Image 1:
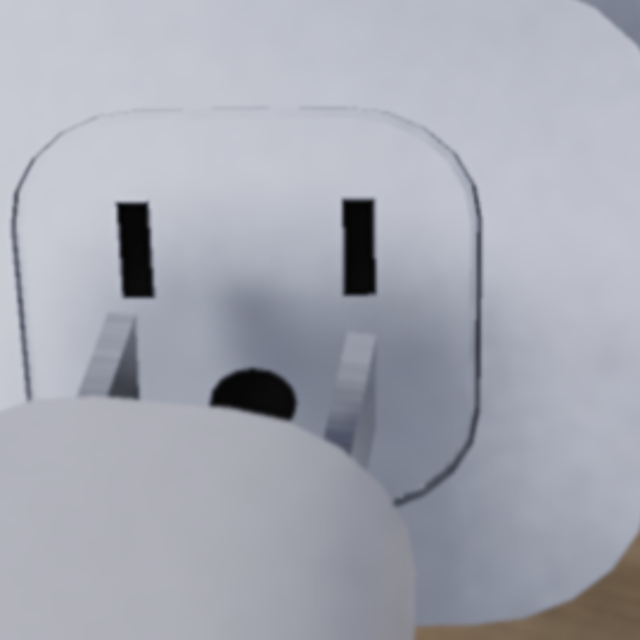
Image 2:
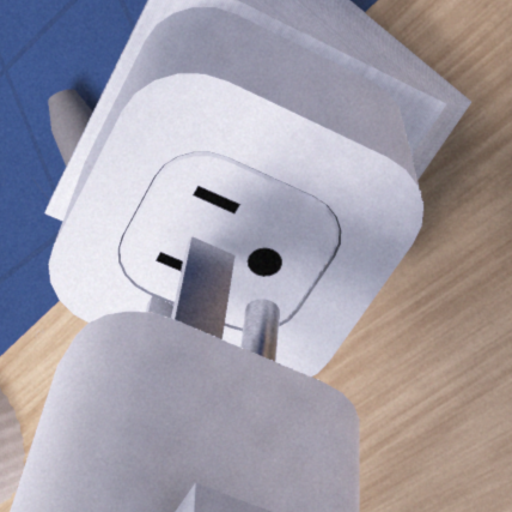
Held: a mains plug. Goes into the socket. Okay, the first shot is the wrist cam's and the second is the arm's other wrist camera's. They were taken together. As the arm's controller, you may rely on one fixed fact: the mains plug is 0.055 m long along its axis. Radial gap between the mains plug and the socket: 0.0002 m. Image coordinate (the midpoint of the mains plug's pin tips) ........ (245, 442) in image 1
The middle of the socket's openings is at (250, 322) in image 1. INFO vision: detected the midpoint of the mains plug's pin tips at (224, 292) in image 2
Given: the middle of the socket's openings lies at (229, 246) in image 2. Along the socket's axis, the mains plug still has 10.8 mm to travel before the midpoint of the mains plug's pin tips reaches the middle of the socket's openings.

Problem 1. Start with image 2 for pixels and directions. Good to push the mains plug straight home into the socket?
Not yet. Tilt the mains plug's rear end 3 deg right and 8 deg closer to the camera, pivoting on its tip. Then slide it straight in.
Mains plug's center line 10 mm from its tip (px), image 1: (210, 571)
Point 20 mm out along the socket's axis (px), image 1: (238, 561)
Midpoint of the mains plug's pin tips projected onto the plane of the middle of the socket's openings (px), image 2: (228, 246)
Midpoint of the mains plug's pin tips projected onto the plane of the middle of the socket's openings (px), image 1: (250, 321)
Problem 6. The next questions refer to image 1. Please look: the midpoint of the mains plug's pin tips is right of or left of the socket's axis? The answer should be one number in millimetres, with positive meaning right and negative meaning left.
0
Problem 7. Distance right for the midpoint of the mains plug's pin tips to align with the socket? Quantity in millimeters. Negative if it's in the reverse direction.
0
